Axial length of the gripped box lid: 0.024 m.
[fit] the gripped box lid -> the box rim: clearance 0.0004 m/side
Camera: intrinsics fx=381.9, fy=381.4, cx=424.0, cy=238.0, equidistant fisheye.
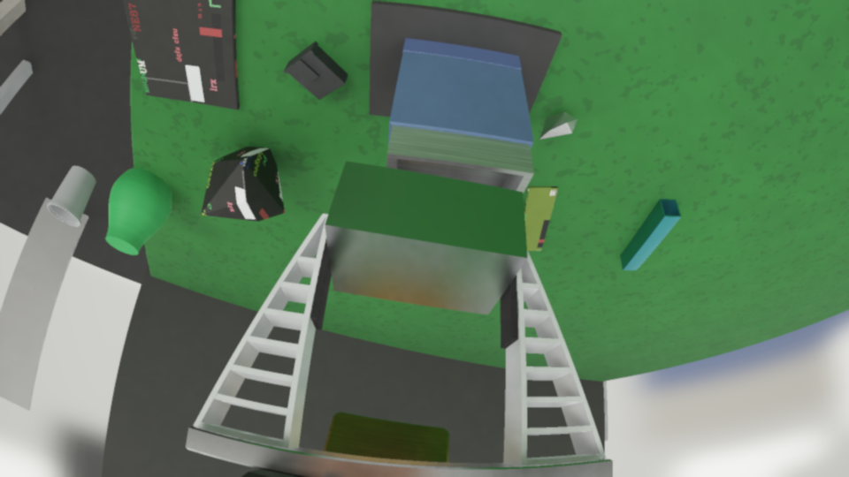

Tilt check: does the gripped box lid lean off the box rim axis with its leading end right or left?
right
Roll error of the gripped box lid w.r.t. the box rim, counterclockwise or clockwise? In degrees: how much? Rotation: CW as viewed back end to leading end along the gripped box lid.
clockwise, 1 degree
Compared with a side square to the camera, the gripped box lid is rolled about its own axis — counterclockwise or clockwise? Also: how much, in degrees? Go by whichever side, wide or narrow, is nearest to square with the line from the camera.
clockwise, 4 degrees
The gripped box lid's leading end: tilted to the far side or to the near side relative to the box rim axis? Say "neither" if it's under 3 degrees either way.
far side
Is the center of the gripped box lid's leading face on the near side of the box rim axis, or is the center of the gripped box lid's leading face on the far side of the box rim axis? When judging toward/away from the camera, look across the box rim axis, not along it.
near side
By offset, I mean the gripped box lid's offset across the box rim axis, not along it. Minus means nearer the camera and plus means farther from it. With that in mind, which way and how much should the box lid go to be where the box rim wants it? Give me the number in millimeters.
+2.2 mm
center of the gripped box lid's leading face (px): (426, 214)
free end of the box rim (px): (453, 192)
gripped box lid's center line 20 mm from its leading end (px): (419, 266)
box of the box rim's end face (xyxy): [384, 153, 533, 223]
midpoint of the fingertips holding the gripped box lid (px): (422, 234)
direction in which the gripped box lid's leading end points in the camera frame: [0.10, -0.81, 0.58]
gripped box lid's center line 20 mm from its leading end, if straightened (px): (422, 270)
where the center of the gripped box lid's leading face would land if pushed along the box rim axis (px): (428, 186)
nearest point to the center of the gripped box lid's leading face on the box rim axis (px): (453, 219)
